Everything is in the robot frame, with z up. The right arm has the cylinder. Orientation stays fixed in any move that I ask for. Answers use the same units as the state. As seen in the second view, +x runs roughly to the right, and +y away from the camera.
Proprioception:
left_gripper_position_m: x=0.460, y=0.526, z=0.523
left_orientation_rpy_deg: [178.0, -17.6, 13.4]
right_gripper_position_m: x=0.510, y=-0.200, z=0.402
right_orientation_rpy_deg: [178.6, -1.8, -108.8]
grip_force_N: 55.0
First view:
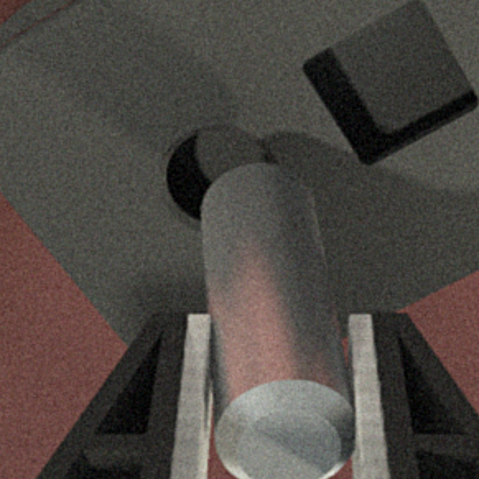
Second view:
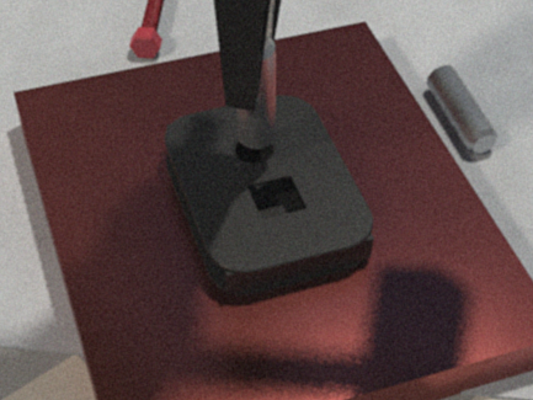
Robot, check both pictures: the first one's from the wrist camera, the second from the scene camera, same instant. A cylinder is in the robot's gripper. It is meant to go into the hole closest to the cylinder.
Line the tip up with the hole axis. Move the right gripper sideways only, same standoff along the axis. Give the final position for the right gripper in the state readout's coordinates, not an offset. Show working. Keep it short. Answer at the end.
Now at x=0.510, y=-0.200, z=0.402
Move by x=0.000, y=0.005, z=0.000
x: 0.510 + 0.000 = 0.510
y: -0.200 + 0.005 = -0.195
z: 0.402 + 0.000 = 0.402
So: x=0.510, y=-0.195, z=0.402
